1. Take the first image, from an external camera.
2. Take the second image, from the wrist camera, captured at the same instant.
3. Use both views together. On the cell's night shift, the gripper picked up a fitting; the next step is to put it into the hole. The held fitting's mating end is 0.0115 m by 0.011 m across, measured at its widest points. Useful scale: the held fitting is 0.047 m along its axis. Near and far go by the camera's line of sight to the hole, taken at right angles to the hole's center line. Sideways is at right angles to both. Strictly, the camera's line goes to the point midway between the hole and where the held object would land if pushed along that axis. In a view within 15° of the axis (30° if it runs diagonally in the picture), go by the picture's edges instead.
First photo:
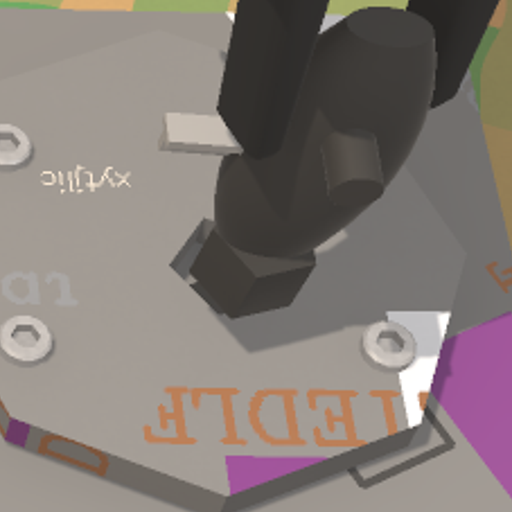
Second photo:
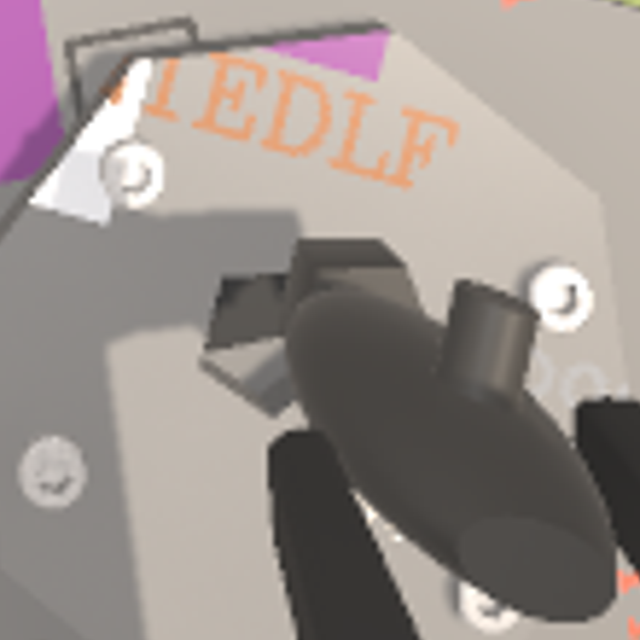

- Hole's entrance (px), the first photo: [229, 266]
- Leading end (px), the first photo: [240, 277]
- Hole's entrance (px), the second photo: [269, 339]
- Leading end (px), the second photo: [340, 298]
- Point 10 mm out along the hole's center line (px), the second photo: [298, 386]
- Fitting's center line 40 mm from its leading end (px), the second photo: [493, 509]
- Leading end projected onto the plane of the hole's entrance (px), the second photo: [309, 259]
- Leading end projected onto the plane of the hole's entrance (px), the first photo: [223, 323]
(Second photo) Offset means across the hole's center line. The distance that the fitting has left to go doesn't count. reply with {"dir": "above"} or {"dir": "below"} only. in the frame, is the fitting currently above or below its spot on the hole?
{"dir": "above"}
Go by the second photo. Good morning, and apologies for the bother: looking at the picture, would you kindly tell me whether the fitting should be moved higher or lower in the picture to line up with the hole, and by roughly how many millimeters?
Lower, by 7 mm
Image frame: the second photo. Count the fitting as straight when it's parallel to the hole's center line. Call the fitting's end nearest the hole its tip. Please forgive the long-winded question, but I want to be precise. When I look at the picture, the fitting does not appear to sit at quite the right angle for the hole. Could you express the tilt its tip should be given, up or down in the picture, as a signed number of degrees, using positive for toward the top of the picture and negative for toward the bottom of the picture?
+4°
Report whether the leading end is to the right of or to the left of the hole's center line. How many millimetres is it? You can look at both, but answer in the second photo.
Right, 4 mm
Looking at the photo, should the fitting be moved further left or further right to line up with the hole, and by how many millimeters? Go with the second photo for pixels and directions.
Further left, 4 mm
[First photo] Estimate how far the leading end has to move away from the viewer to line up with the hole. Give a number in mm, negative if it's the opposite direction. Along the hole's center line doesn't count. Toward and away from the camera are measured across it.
8
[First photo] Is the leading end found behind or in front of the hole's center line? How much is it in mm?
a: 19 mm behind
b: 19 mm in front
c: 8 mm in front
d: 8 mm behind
c
